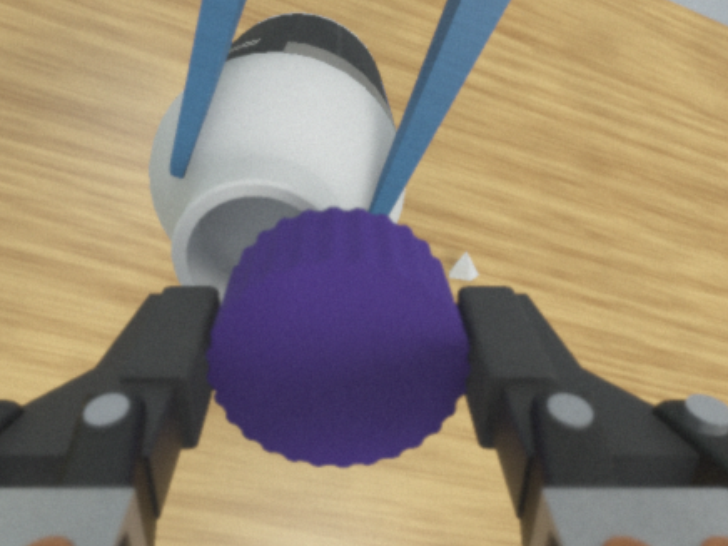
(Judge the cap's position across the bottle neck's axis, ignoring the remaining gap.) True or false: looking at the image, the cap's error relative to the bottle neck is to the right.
True
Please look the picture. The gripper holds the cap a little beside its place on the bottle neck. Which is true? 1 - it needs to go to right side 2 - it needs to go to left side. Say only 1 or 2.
2
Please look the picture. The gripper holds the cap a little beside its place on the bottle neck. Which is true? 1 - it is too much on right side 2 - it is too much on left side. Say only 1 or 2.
1
